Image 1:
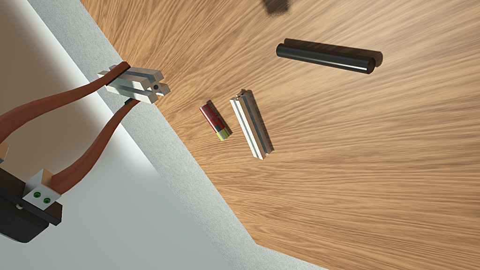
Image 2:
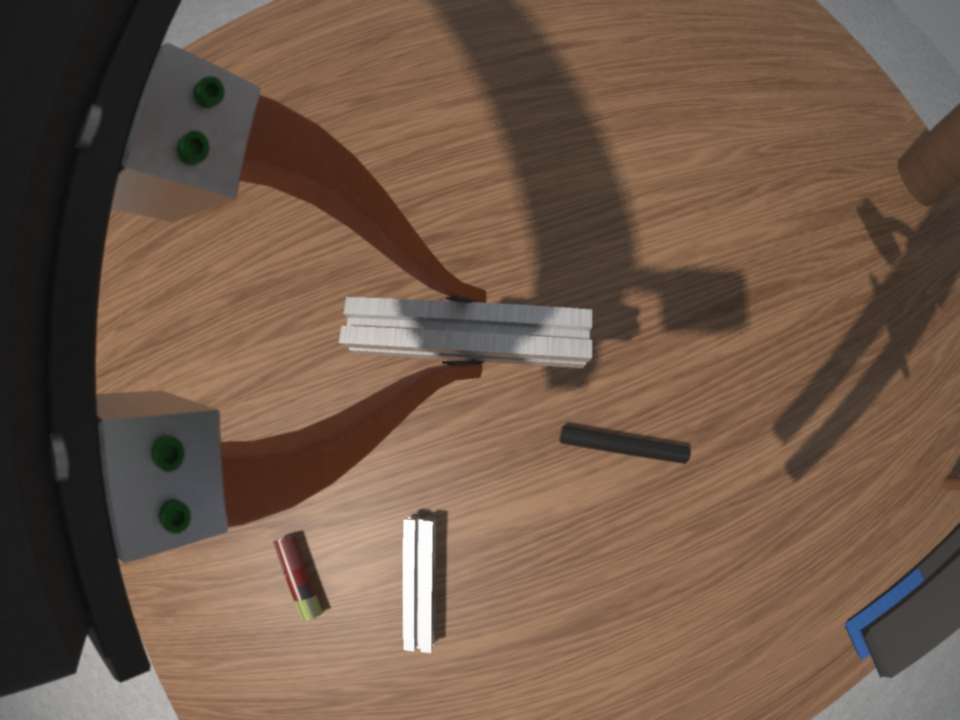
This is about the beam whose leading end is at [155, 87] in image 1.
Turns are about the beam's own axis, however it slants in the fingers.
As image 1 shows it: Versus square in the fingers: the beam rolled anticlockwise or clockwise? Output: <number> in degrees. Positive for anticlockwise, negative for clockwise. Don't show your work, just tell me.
-14
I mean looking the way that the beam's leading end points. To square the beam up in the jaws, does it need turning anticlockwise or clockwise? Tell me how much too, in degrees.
Clockwise, 14°
